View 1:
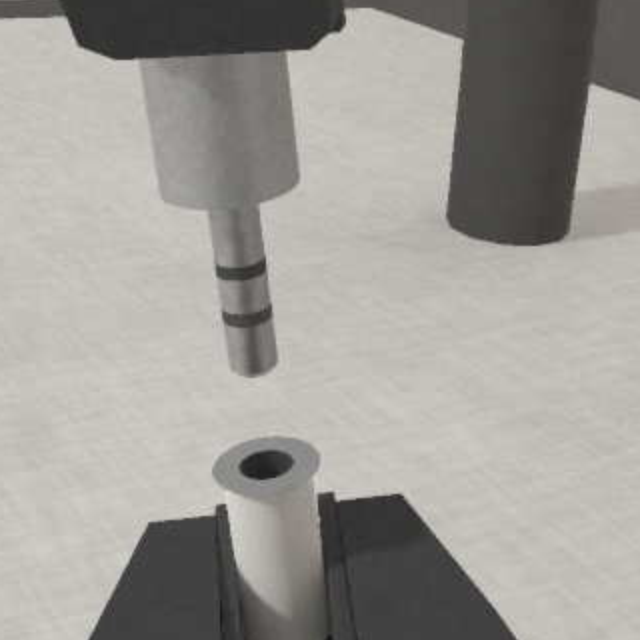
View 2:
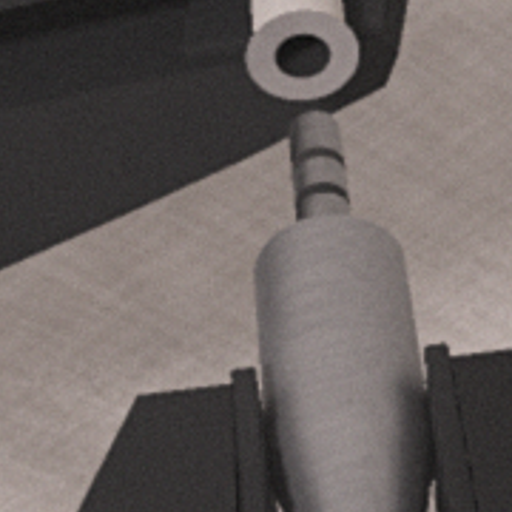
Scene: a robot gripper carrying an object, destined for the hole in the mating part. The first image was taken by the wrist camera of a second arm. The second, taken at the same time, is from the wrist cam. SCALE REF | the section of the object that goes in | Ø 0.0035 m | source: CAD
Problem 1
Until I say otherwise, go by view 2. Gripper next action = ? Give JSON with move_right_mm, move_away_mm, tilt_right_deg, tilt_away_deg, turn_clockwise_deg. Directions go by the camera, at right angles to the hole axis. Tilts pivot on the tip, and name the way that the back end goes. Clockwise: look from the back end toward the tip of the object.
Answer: {"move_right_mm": -0.2, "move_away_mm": 0.0, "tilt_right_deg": 0, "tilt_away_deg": 0, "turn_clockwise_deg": 0}
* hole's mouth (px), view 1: (266, 465)
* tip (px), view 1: (254, 369)
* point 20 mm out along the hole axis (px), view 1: (232, 211)
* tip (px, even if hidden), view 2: (313, 126)
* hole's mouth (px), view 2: (302, 55)
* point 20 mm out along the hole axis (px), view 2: (324, 250)
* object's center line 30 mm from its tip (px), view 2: (353, 473)
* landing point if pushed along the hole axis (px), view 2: (305, 55)
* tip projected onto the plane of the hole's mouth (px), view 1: (267, 463)
